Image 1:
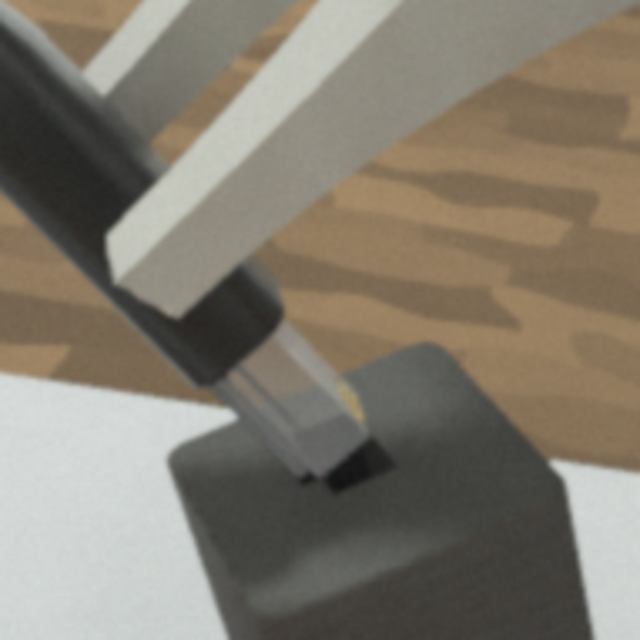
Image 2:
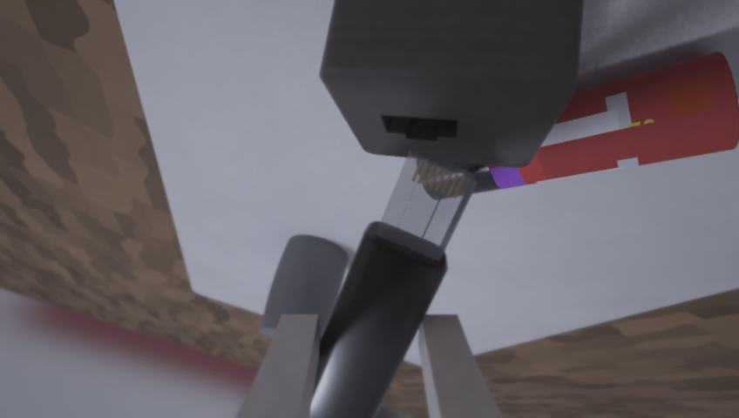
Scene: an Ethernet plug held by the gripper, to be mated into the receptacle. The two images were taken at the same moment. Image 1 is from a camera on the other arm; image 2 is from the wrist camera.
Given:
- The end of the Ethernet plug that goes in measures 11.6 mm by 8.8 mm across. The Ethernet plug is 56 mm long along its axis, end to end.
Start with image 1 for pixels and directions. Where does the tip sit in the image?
x=339, y=436
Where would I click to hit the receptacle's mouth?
x=343, y=450
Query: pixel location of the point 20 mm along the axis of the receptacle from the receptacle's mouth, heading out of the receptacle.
x=301, y=295
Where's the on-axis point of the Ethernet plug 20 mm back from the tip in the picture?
x=206, y=300
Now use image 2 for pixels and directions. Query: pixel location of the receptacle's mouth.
x=419, y=126
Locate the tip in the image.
x=443, y=163
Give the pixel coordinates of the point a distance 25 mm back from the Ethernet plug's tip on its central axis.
x=386, y=289
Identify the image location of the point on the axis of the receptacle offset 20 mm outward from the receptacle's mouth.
x=401, y=245
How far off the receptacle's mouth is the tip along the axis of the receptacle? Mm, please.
5.5 mm
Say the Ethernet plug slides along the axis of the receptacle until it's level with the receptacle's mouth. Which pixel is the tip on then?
x=447, y=131
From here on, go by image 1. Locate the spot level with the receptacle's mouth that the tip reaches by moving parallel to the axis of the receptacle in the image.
x=350, y=477
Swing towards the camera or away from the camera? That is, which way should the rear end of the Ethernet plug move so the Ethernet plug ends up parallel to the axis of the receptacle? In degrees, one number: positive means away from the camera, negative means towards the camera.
-13
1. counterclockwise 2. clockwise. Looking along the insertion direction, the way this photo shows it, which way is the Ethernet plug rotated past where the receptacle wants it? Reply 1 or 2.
2
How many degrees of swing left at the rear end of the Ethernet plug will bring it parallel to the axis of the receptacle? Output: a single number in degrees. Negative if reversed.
-27
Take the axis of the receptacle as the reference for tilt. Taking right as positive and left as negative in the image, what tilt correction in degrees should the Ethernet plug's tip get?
-27°
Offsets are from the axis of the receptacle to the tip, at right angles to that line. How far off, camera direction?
4.7 mm too close to the camera.
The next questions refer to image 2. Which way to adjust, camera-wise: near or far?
Near.
